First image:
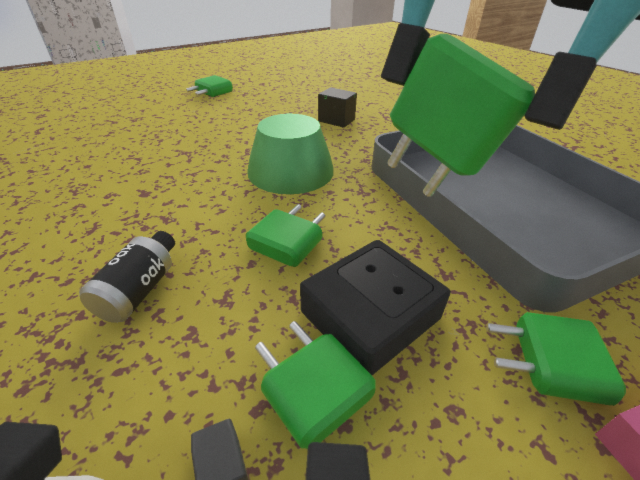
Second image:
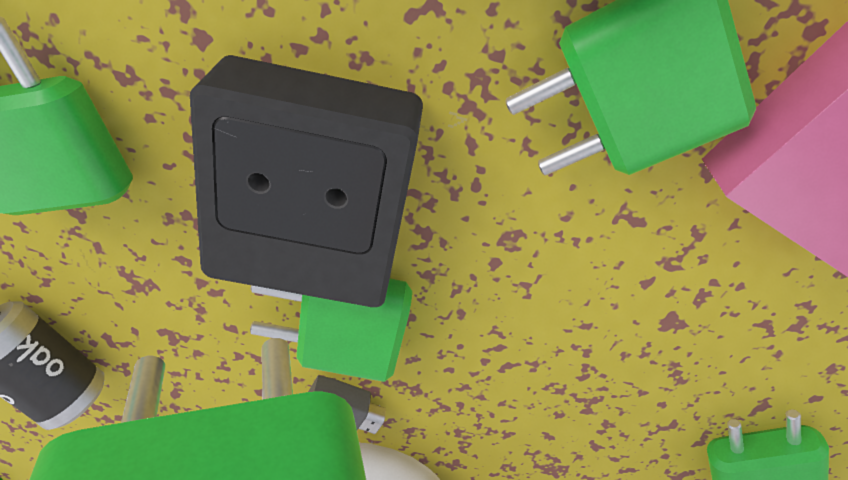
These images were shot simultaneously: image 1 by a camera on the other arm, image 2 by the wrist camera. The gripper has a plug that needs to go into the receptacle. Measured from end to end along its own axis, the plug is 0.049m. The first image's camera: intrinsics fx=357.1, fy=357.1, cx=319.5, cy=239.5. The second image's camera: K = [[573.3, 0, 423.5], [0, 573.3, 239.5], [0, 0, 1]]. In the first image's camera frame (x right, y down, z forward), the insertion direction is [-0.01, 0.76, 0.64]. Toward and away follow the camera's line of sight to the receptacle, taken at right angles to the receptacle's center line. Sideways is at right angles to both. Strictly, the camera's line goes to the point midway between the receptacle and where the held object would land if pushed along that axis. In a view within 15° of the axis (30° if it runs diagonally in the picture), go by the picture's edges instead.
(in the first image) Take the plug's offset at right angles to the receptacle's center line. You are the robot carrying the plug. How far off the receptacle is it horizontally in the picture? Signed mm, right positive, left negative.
+2 mm
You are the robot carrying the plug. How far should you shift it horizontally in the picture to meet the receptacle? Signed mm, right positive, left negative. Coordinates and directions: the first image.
-2 mm
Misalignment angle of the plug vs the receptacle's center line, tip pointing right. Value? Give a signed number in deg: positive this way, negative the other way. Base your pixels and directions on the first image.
-19
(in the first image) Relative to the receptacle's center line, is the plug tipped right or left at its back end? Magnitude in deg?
Right, 19 degrees
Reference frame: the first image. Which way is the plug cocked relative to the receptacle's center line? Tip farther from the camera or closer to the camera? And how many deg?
Farther, 2 degrees
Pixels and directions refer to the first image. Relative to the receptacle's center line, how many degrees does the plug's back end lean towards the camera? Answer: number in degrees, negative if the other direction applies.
+2
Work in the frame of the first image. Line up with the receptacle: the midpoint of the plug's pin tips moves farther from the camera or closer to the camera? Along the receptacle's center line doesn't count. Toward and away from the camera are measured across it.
Closer
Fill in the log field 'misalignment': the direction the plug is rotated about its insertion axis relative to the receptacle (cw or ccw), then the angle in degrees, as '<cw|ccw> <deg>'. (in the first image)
ccw 9
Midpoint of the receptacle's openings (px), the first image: (384, 278)
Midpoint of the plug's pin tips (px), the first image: (409, 179)
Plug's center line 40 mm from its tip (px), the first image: (468, 87)
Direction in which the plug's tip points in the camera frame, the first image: [-0.31, 0.64, 0.70]
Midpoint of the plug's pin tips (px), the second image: (214, 354)
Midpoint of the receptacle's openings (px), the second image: (297, 190)
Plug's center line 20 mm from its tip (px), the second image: (206, 456)
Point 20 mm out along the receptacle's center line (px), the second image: (274, 240)
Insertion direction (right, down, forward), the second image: [0.06, -0.60, 0.80]
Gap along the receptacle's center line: 56 mm
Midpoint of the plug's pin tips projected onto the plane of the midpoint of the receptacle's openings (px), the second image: (297, 176)
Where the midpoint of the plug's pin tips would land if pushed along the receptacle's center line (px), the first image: (389, 275)
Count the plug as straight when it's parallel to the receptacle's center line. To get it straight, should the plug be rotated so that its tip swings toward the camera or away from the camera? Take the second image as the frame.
Toward the camera
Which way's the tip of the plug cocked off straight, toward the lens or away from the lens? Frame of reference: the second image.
Away
